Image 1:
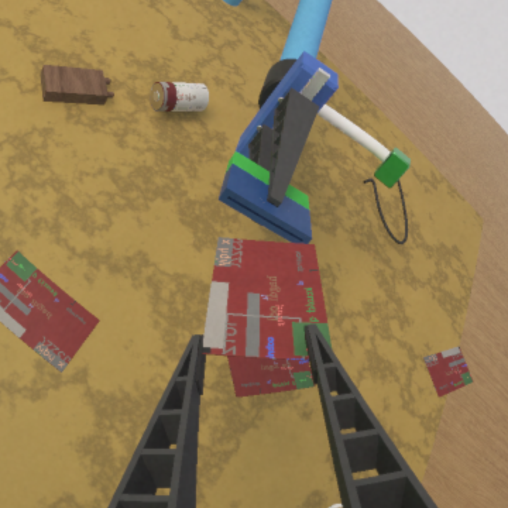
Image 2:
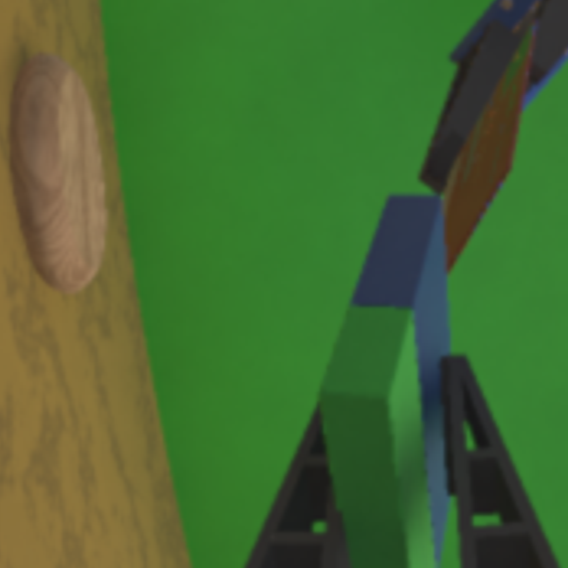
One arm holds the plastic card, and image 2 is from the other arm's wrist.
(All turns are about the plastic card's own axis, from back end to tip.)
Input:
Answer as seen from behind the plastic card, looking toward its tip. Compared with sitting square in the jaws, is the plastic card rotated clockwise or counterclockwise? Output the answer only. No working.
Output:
clockwise

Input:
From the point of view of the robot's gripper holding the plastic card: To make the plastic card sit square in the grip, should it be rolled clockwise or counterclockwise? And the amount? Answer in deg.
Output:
counterclockwise, 9.8°

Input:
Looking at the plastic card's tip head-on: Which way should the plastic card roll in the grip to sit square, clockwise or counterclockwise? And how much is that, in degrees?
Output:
clockwise, 9.8°
